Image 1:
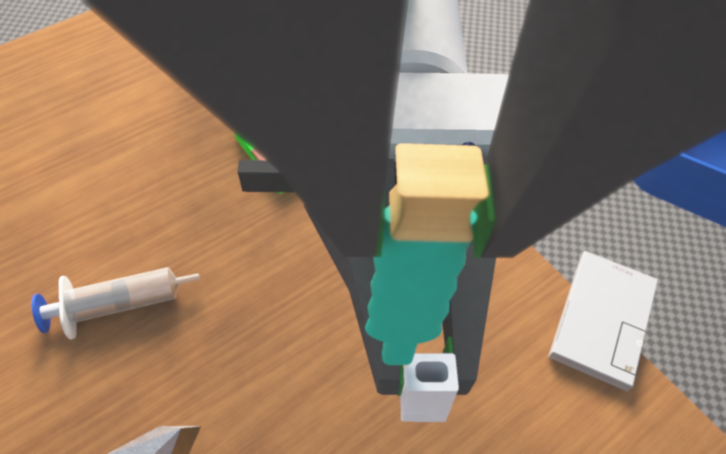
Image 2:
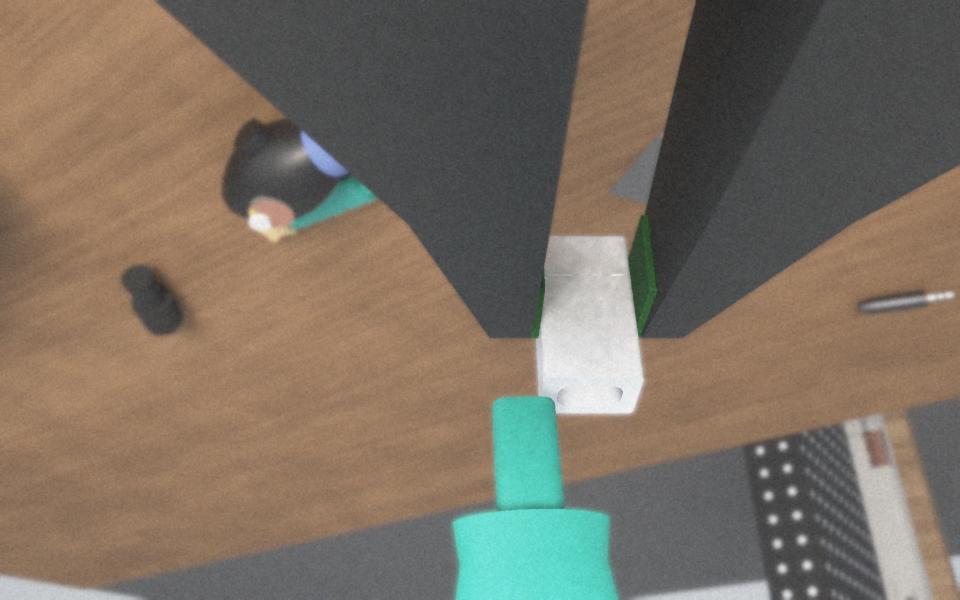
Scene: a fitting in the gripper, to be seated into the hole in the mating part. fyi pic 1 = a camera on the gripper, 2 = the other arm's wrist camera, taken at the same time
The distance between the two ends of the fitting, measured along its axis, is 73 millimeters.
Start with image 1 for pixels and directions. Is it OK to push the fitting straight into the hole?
Not yet. Shift the fitting 9.7 mm to the right and 0.6 mm toward the viewer. Then guide it straight in.
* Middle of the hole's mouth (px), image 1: [431, 371]
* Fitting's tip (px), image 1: [397, 356]
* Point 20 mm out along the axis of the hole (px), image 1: [441, 337]
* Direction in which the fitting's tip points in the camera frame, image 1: [-0.06, 0.60, 0.80]
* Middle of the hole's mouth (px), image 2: [589, 396]
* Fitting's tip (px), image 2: [523, 405]
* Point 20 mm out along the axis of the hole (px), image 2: [602, 542]
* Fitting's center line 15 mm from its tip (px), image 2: [531, 517]
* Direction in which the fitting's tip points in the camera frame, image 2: [-0.03, -0.82, 0.57]
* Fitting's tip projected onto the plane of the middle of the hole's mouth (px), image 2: [522, 385]
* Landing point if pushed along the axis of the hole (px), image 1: [396, 360]
